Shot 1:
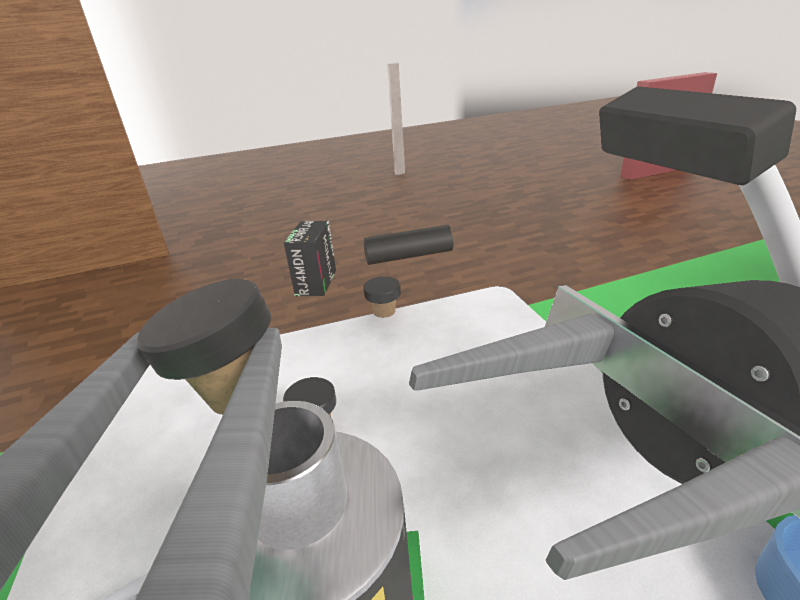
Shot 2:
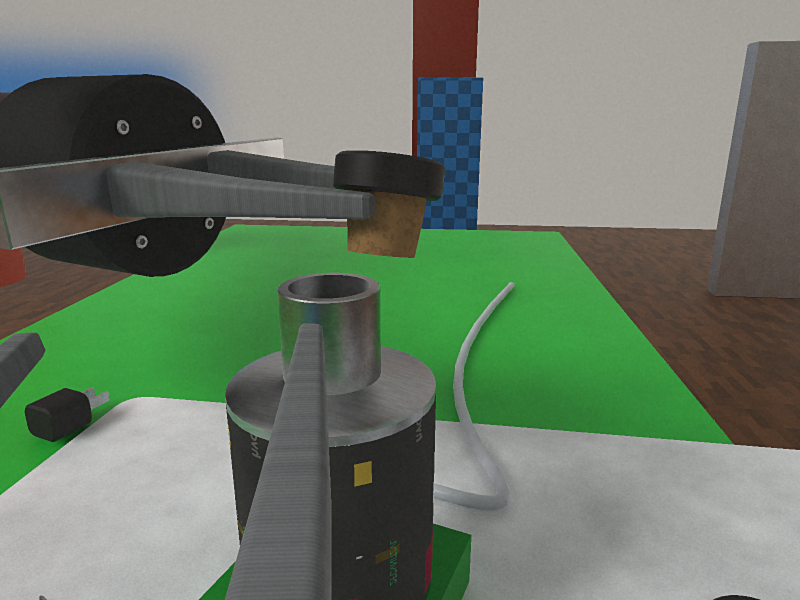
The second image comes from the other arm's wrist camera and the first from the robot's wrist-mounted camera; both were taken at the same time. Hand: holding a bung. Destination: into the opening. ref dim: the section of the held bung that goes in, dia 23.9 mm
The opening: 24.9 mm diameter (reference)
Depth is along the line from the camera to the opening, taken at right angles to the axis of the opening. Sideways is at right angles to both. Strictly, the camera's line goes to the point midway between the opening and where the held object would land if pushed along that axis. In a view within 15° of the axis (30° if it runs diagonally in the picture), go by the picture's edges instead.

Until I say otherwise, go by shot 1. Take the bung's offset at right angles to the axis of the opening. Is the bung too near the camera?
No

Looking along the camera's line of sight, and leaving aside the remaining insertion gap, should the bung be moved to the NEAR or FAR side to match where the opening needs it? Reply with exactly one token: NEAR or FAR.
NEAR

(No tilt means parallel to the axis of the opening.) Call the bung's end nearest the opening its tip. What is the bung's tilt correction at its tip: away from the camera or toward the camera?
The tip needs 6° away from the camera.

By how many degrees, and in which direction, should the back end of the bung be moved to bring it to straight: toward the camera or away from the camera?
6°, toward the camera

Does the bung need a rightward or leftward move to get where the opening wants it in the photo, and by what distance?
Rightward, 6 mm

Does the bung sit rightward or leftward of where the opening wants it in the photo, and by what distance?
Leftward, 6 mm

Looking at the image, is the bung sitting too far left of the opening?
Yes

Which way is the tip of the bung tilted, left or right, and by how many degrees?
Right, 11 degrees
